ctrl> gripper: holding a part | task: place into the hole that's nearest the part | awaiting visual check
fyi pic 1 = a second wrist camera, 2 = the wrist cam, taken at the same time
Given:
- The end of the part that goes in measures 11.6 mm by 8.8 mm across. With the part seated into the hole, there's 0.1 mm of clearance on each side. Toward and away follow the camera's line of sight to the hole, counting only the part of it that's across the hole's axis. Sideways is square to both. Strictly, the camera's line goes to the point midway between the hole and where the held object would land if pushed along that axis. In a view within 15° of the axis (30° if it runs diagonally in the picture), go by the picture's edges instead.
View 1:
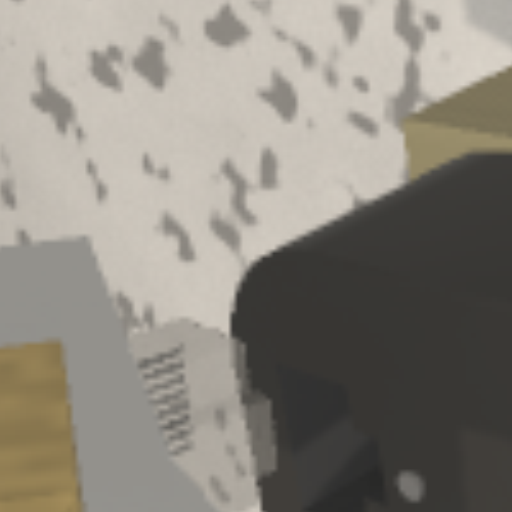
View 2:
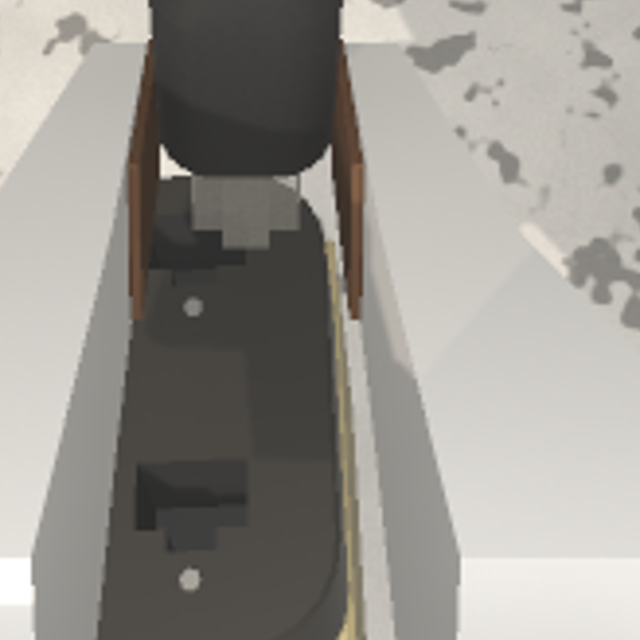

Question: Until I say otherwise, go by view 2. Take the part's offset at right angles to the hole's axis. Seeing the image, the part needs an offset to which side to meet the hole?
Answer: The left
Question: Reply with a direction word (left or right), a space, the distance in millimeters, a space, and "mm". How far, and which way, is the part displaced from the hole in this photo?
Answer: right 6.6 mm
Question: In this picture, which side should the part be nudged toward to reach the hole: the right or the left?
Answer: It should be nudged toward the left.
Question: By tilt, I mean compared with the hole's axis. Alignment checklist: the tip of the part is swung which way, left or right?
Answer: left
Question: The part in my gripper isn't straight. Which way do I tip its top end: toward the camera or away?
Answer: Toward the camera.
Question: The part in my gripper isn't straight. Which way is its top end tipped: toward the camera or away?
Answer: Away from the camera.
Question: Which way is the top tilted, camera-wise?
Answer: Away from the camera.
